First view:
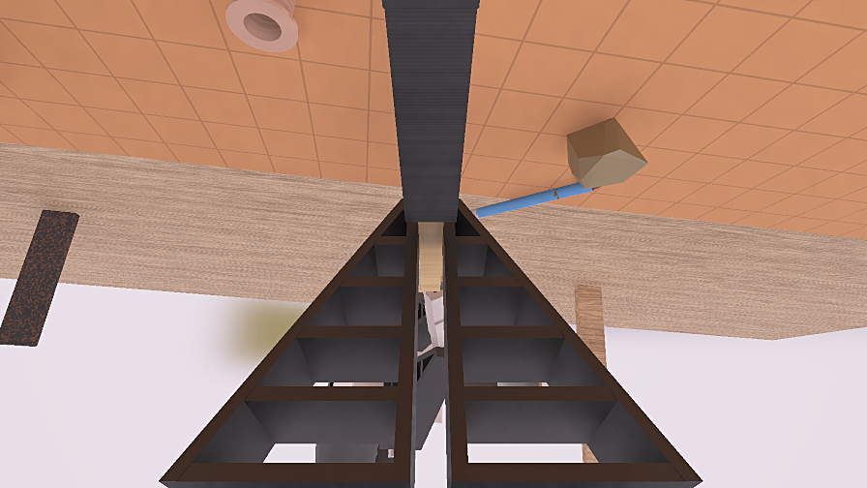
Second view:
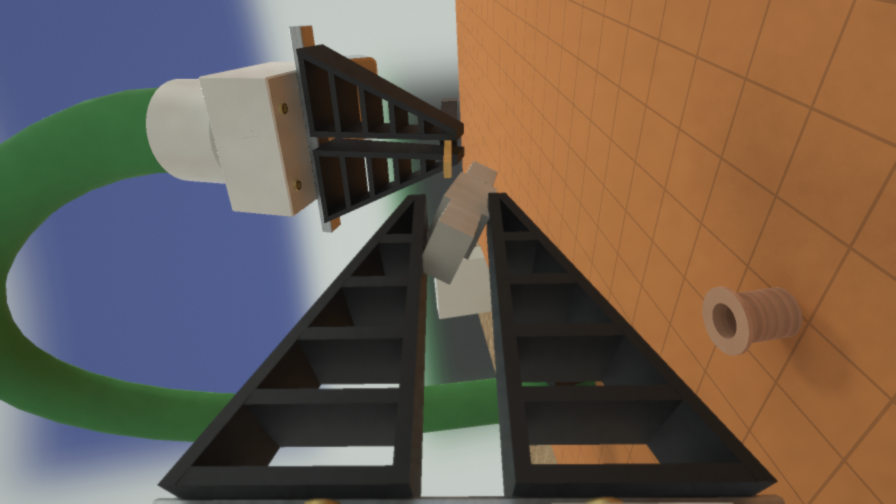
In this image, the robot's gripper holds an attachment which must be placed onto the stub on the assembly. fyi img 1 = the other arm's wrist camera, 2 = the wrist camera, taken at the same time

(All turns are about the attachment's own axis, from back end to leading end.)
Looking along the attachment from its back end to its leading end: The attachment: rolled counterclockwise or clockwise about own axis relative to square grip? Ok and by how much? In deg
Clockwise, 25°
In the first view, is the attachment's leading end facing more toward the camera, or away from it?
Toward
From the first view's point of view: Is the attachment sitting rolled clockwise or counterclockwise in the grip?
Counterclockwise
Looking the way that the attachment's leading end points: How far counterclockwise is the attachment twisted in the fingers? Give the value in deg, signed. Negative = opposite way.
-25
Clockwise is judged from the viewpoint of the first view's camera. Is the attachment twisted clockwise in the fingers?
No
